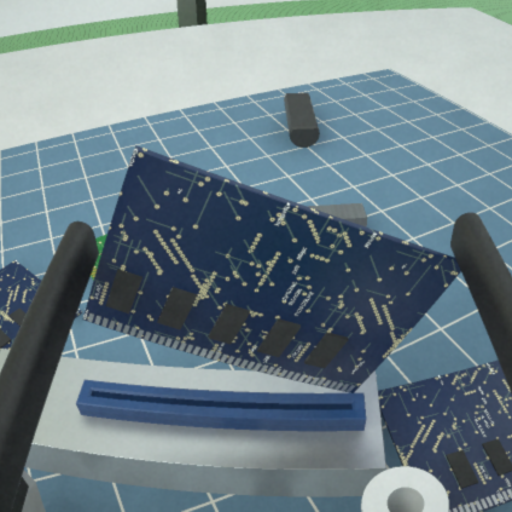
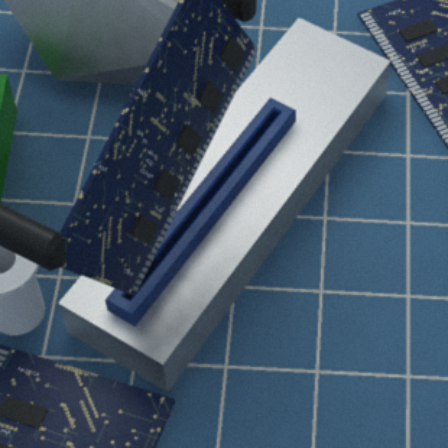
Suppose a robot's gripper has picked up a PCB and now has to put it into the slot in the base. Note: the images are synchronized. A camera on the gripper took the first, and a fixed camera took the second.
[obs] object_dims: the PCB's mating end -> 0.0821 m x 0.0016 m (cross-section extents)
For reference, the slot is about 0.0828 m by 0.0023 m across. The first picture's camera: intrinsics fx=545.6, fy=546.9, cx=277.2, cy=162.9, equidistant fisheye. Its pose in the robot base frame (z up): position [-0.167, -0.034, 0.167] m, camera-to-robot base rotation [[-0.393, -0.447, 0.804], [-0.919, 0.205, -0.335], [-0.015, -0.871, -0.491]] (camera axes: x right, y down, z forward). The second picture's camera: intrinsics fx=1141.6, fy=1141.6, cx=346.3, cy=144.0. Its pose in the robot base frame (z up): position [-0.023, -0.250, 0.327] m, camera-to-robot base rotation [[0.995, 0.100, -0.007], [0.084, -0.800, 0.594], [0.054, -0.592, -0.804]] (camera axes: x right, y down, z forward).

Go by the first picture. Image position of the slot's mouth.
(217,402)
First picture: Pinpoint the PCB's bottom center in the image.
(224,361)
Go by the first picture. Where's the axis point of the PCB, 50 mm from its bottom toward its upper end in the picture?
(301,237)
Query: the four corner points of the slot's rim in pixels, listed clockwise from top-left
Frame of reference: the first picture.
(95,389), (348,402), (348,408), (93,395)
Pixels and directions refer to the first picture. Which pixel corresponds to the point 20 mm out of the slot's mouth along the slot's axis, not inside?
(210,362)
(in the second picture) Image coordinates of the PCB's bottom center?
(195,169)
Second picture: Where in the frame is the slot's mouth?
(206,198)
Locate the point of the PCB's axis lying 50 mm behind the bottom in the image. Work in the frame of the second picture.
(135,121)
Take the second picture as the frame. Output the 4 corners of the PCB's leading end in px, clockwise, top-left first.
(250,52), (255,54), (137,290), (133,288)
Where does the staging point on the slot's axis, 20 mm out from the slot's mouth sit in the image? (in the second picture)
(203,161)
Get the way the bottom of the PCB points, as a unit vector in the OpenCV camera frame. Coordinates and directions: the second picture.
[0.18, 0.26, 0.95]
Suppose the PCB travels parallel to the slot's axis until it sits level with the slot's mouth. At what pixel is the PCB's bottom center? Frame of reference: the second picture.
(198,207)
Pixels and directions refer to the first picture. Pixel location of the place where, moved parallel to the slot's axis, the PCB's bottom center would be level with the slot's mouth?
(230,403)
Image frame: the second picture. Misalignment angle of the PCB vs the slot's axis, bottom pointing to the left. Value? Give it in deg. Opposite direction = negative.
-16
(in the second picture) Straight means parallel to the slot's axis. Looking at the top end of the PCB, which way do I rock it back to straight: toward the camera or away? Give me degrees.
Away from the camera, 19°
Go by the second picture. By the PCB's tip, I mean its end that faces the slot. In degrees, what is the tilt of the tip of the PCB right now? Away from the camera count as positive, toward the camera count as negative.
+19°
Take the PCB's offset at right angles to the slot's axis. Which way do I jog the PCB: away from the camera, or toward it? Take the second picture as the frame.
away
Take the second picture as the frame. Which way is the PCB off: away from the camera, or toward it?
toward
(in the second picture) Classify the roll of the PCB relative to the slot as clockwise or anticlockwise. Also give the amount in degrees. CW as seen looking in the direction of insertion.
Anticlockwise, 3°
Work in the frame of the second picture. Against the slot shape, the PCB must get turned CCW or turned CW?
CW
